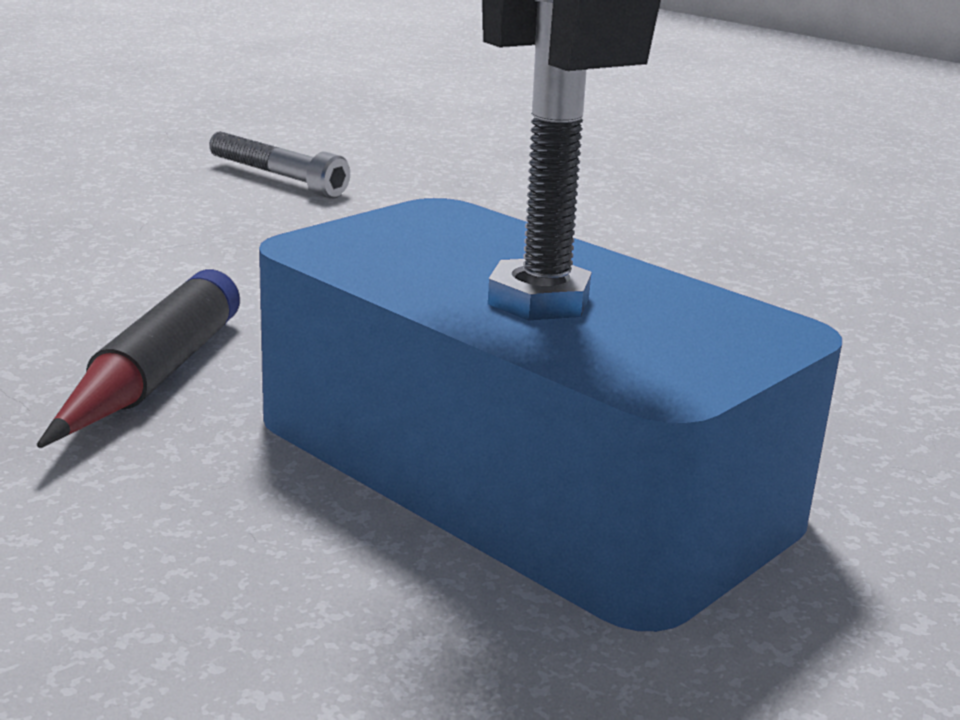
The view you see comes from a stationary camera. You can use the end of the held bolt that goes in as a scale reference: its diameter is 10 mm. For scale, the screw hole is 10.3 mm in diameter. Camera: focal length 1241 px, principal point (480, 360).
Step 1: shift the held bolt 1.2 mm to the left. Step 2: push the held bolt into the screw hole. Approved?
Not yet. Swing the held bolt's rear end 2 deg away from the viewer, pivoting on its tip. Then make that move, and guide it straight in.
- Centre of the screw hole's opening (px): (540, 275)
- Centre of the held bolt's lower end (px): (547, 269)
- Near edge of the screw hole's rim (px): (540, 284)
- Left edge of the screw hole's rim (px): (515, 273)
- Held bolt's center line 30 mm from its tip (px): (557, 121)
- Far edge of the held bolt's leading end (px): (548, 260)
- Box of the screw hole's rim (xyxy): [515, 265, 566, 284]
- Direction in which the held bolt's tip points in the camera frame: [-0.03, 0.89, 0.45]
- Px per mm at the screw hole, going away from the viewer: 1.8
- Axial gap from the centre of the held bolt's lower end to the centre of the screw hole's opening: 1.4 mm
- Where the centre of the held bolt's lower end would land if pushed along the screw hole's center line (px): (547, 276)
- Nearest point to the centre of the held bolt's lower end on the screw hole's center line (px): (541, 268)
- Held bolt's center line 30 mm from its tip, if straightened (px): (559, 120)
